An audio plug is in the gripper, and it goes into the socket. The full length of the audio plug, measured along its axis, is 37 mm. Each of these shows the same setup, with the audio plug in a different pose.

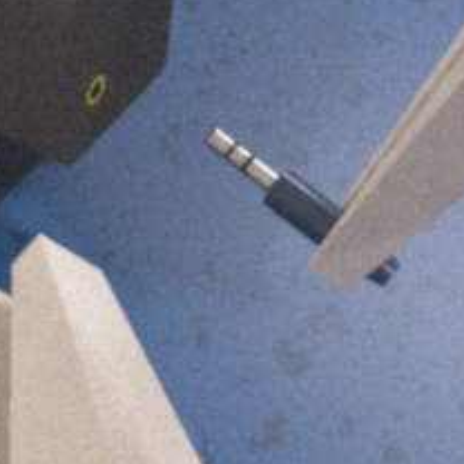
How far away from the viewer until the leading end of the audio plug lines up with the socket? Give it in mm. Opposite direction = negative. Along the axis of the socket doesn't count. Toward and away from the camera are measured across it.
-1
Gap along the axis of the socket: 22 mm

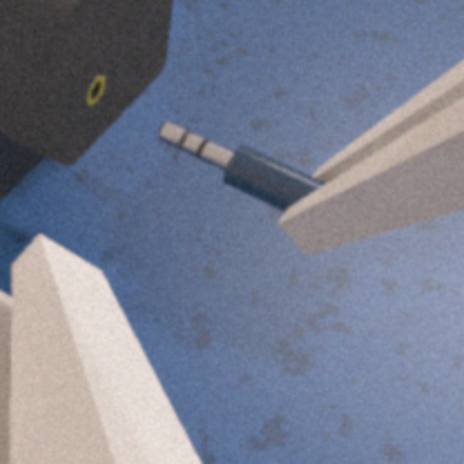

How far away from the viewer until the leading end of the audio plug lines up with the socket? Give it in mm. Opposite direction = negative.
-1
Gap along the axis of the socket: 13 mm

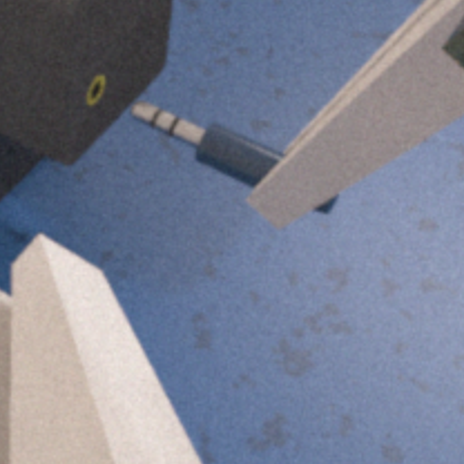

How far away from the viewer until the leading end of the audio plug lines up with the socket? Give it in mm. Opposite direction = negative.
0
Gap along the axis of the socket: 8 mm

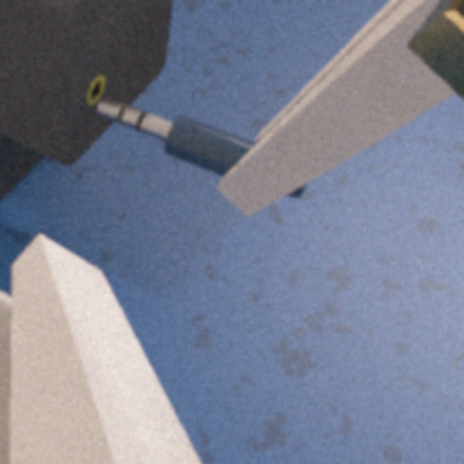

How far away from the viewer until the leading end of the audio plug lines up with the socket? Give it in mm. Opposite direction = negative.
2
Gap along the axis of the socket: 3 mm

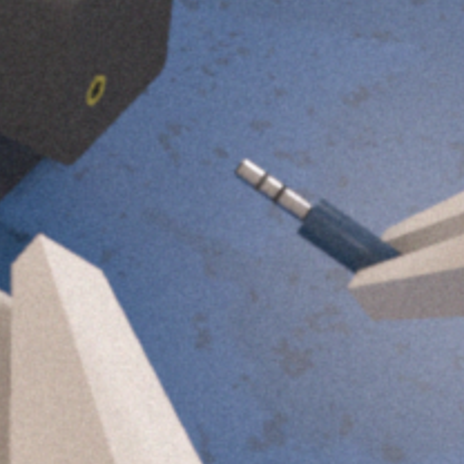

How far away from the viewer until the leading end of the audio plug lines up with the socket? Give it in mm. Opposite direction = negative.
-1
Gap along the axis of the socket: 28 mm

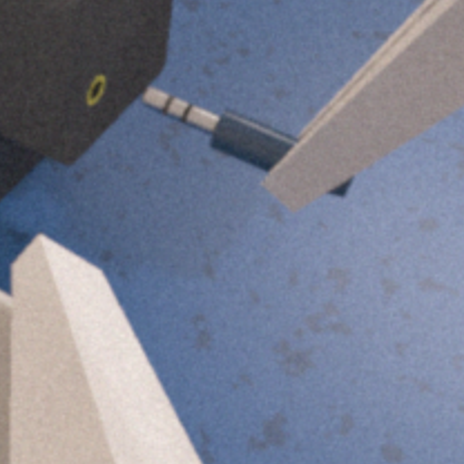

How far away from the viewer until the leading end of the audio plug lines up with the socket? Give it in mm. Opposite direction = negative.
0
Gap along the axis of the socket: 9 mm

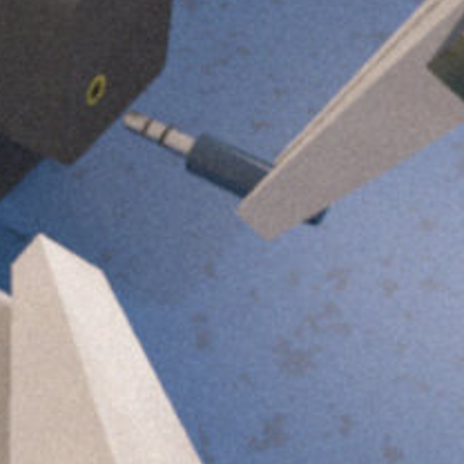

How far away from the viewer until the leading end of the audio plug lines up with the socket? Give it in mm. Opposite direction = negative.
1
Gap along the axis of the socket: 8 mm

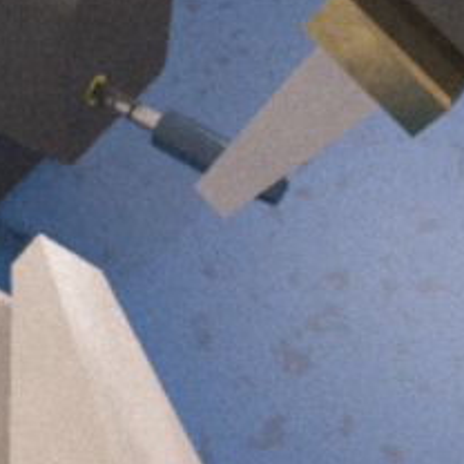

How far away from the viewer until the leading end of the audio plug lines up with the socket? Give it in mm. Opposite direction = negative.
0
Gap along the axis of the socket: 0 mm
